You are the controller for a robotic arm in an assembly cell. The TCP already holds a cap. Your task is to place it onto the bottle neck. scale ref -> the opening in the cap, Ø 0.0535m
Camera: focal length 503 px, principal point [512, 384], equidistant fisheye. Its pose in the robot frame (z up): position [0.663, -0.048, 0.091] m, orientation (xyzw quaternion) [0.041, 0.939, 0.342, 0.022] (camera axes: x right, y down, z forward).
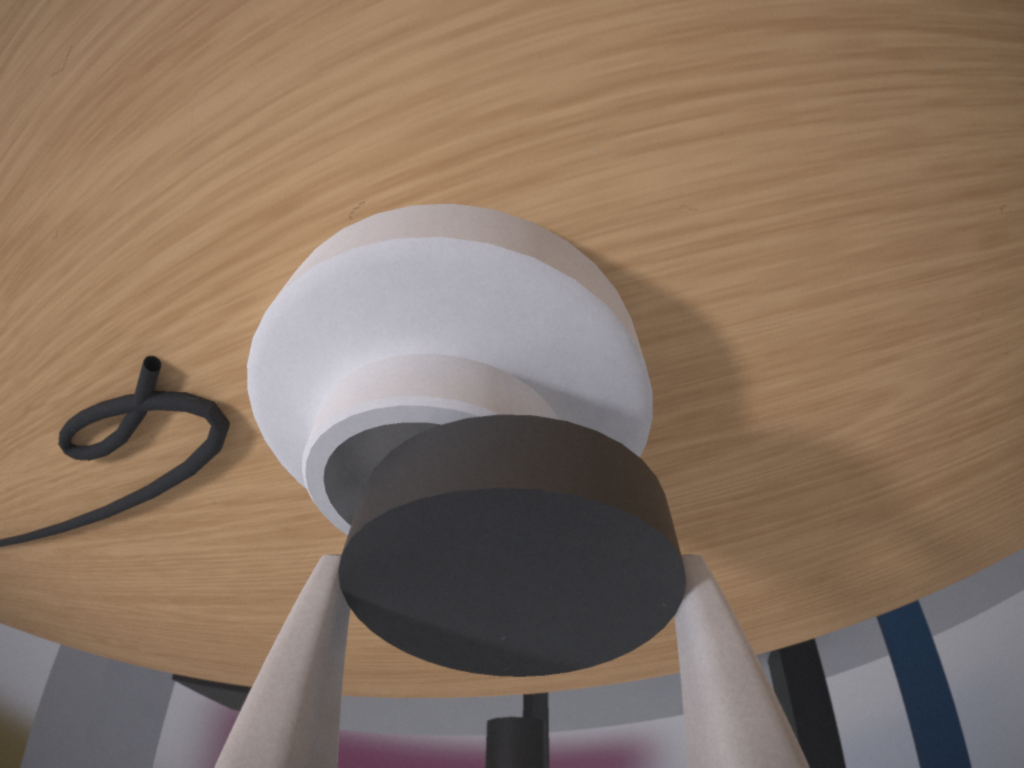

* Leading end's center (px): [513, 537]
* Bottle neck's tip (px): [432, 502]
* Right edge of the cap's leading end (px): [660, 545]
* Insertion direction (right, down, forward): [0.01, -0.64, 0.77]
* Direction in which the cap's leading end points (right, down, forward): [0.03, -0.55, 0.84]
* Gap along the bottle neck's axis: 6 mm
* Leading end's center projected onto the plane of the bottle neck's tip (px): [513, 513]
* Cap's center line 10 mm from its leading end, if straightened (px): [512, 584]
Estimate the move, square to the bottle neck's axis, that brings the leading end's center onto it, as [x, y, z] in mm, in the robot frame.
[15.1, -4.3, 0.0]
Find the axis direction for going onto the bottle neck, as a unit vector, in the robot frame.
[0.00, 0.00, -1.00]
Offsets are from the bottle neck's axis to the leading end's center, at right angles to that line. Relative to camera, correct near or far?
Near
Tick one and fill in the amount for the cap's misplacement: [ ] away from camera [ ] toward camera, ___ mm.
Away from camera, 1 mm
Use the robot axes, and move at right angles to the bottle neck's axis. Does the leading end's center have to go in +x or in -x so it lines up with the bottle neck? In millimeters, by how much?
15 mm +x
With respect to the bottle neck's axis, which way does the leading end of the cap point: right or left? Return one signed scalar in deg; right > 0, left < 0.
+1.6
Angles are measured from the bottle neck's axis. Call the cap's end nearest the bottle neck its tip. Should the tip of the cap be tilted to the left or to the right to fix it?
The tip should be tilted to the left.
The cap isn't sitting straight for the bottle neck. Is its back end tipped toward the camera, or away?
Toward
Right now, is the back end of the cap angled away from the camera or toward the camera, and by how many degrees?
Toward the camera, 6.8 degrees
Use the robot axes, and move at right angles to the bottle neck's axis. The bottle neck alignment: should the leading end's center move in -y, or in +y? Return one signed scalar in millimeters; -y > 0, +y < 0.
+4
